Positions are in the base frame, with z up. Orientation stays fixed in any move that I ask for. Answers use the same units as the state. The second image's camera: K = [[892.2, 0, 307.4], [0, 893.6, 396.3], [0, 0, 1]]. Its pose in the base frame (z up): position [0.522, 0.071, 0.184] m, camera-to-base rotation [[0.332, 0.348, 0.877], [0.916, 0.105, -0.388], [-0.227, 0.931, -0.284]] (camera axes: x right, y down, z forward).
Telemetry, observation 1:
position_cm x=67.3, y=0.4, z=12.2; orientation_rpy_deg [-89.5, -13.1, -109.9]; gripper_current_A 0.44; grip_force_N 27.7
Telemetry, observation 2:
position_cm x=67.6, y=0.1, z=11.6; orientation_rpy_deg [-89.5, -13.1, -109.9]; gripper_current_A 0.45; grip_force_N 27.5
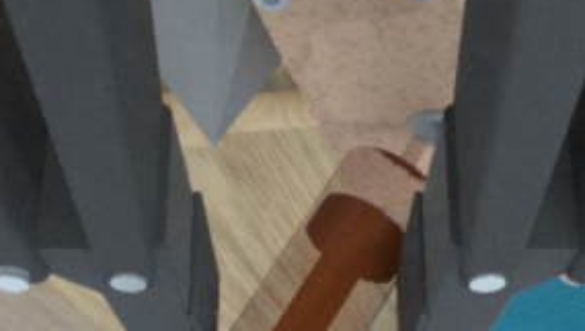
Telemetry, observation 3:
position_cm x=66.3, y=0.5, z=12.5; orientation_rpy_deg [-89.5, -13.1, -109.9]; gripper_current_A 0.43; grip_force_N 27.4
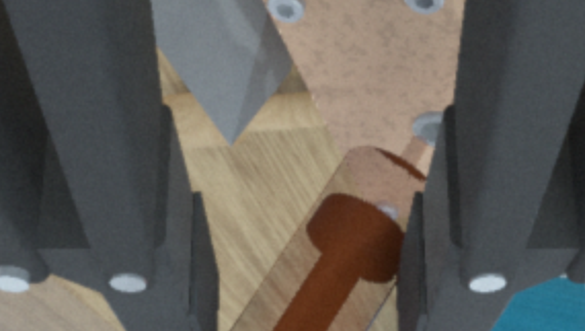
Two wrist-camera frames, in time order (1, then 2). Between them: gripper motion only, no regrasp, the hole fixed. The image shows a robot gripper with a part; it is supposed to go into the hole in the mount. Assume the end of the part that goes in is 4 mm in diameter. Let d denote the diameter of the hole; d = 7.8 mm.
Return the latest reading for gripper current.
0.43 A
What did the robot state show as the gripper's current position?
x=66.3, y=0.5, z=12.5
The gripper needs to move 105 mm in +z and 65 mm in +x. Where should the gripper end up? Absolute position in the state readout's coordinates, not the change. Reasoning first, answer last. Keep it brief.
Now at x=66.3, y=0.5, z=12.5
Move by x=6.5, y=0.0, z=10.5
x: 66.3 + 6.5 = 72.8
y: 0.5 + 0.0 = 0.5
z: 12.5 + 10.5 = 23.0
So: x=72.8, y=0.5, z=23.0
